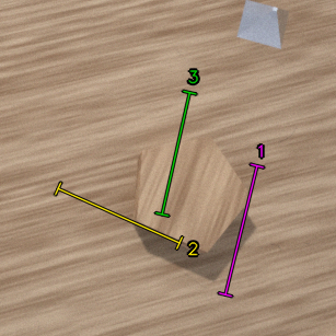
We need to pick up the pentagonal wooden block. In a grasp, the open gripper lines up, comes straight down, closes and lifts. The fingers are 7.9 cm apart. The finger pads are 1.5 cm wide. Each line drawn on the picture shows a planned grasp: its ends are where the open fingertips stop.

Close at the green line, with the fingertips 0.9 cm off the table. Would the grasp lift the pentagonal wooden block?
No
